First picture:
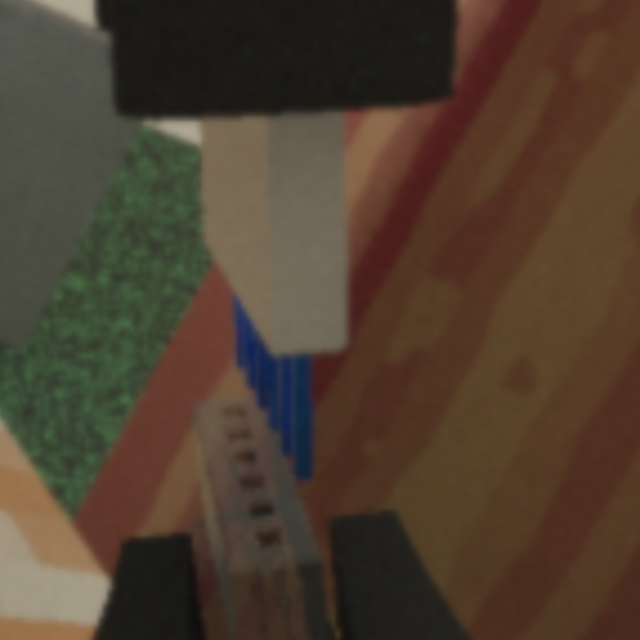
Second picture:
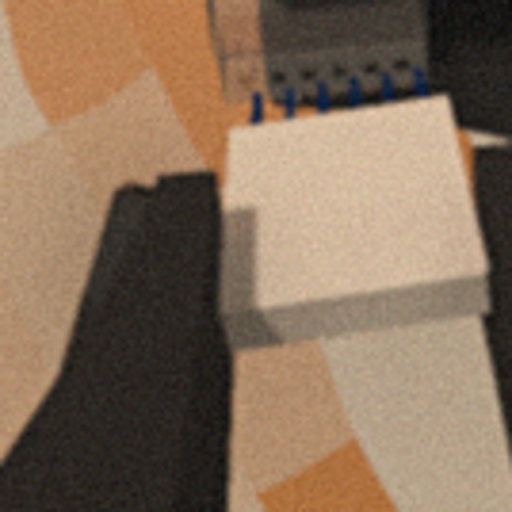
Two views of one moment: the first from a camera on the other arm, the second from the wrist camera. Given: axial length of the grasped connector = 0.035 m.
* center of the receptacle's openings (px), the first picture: (249, 468)
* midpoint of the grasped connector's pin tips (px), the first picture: (270, 416)
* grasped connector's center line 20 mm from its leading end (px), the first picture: (264, 126)
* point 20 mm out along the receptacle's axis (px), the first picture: (218, 192)
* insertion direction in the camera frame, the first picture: [0.10, 0.96, 0.25]
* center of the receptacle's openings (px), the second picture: (325, 74)
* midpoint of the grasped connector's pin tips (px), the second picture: (337, 83)
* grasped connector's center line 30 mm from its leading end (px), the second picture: (353, 272)
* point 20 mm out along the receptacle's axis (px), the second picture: (339, 196)
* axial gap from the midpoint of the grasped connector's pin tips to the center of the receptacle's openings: 4.3 mm
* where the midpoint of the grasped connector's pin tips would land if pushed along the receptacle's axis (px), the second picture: (334, 61)
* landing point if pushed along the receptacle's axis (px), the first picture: (276, 473)

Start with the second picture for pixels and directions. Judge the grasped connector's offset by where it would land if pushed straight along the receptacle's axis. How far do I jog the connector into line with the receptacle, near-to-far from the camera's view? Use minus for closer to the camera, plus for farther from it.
+1.7 mm

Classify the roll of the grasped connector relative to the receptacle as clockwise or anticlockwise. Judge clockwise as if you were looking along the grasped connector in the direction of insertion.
anticlockwise

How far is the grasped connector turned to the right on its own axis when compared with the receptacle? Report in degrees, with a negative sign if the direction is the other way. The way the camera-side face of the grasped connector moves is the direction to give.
-4

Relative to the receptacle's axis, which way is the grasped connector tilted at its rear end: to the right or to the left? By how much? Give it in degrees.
left, 1°

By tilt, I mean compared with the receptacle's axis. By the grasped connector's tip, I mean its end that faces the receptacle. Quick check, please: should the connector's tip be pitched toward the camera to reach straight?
Yes

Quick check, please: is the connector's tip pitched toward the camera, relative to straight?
No

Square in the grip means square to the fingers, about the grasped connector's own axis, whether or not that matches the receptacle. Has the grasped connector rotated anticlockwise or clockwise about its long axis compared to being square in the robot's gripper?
anticlockwise
